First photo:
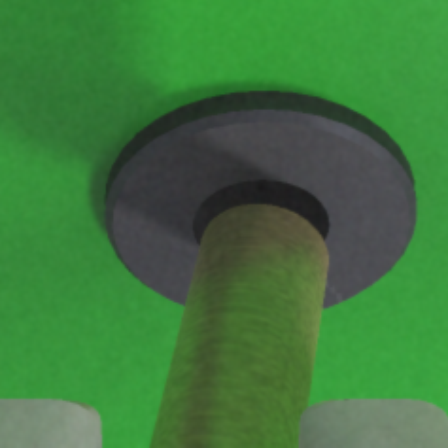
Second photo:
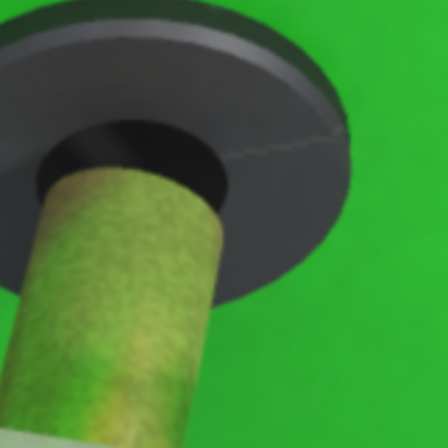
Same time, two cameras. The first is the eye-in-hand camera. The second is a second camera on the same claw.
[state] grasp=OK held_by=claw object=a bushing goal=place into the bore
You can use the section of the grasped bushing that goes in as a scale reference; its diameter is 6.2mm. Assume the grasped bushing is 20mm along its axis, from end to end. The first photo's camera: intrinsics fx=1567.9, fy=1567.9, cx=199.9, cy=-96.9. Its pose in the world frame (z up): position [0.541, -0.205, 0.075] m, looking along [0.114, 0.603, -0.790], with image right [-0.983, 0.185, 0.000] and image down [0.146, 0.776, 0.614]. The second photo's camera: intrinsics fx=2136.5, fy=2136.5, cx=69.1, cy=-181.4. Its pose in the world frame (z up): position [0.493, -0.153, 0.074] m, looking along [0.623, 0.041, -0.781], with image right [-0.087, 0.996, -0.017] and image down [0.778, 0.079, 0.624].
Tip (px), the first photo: (264, 254)
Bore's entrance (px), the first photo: (261, 226)
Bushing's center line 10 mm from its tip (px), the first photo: (232, 414)
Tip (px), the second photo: (132, 223)
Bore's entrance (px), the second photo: (131, 186)
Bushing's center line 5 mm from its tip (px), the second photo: (104, 352)
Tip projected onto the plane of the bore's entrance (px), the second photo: (132, 184)
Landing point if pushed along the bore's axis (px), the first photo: (263, 226)

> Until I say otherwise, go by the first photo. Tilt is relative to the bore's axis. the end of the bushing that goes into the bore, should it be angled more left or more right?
left

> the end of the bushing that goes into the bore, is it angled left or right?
right

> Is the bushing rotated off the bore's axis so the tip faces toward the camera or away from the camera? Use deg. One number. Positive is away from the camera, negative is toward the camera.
+9.2

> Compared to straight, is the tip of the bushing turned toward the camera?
No

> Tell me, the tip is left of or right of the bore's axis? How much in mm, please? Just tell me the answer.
0 mm

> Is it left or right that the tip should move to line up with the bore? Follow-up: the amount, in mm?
0 mm

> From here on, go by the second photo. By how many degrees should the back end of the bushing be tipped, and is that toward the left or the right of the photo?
11.1°, toward the right.

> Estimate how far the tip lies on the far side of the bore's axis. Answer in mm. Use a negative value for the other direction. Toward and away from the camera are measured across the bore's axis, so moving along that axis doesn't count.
0
